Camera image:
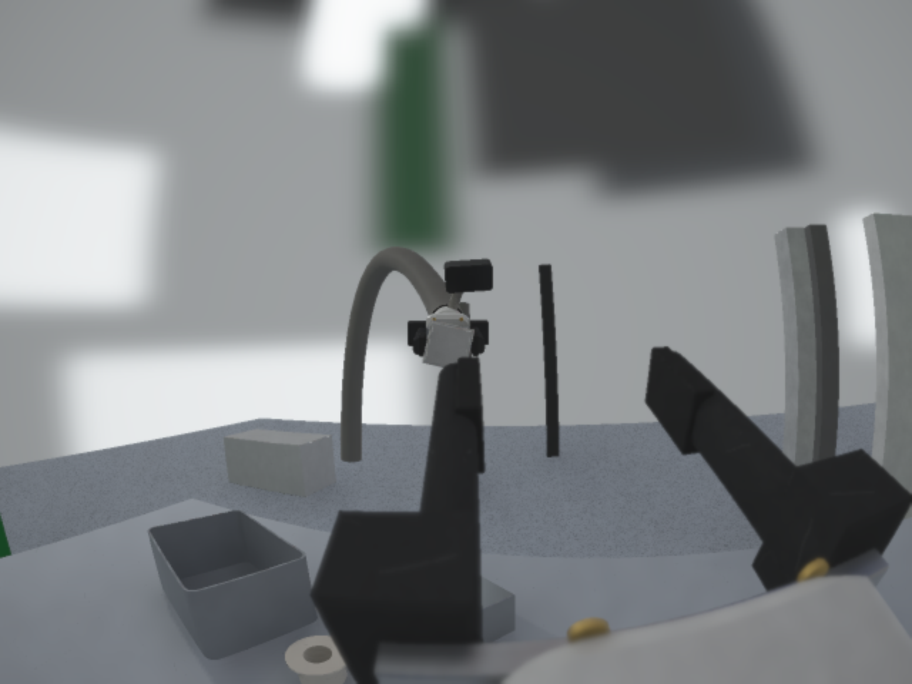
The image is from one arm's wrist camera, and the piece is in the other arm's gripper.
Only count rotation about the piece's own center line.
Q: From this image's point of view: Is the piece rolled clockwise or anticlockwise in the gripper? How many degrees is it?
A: 13.9° clockwise
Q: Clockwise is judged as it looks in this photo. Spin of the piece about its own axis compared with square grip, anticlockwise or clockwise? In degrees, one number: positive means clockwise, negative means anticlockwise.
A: 13.9
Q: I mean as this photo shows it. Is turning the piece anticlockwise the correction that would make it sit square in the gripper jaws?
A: yes
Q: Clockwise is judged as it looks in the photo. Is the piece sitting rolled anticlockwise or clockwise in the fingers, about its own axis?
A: clockwise
